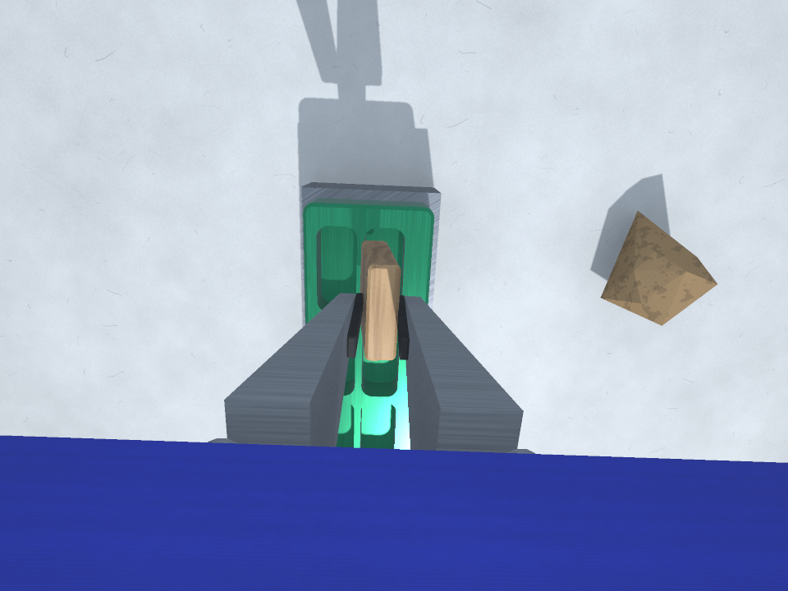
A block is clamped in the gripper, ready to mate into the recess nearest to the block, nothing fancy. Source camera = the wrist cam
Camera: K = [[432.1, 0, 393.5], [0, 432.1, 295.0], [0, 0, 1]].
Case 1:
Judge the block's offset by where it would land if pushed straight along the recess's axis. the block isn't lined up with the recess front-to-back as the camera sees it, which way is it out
forward, toward the camera
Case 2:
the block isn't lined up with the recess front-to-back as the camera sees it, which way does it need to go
back, away from the camera
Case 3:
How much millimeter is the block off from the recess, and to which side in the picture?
4 mm to the left
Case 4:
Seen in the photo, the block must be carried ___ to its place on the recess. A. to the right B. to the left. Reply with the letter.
A
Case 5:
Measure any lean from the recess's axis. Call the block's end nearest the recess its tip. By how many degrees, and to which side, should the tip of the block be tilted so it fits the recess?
6° to the right
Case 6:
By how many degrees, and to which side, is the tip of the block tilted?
6° to the left
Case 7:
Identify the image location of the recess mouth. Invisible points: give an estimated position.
(383, 272)
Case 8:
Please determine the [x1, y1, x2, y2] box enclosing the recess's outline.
[363, 227, 405, 314]
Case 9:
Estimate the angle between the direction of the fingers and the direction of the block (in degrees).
6 degrees
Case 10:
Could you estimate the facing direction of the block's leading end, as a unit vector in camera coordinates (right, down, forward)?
[-0.12, -0.32, 0.94]
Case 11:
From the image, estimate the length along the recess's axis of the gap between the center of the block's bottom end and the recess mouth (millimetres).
18 mm
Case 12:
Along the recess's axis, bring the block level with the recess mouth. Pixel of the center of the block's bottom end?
(374, 268)
